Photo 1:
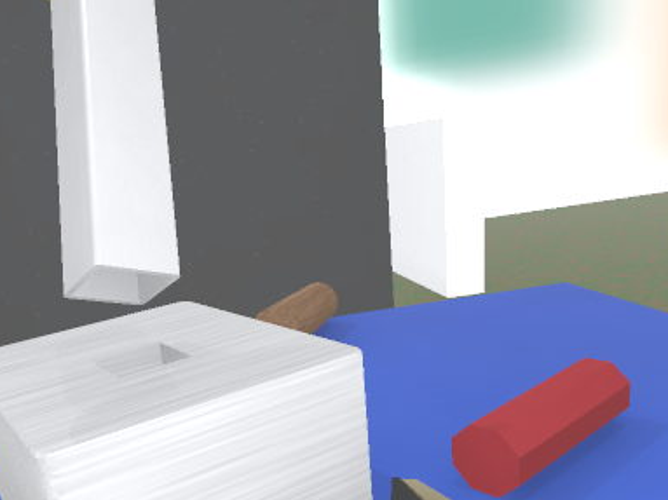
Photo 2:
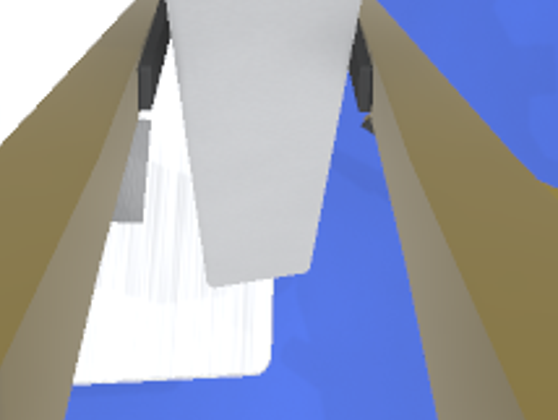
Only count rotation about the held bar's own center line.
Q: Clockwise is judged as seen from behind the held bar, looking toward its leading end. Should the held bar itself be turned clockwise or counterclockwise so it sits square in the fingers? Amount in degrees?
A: clockwise, 8.4°
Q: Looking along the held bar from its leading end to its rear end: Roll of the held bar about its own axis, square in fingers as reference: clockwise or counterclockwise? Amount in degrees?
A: clockwise, 8.4°
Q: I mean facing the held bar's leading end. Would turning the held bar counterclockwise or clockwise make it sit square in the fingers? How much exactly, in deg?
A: counterclockwise, 8.4°
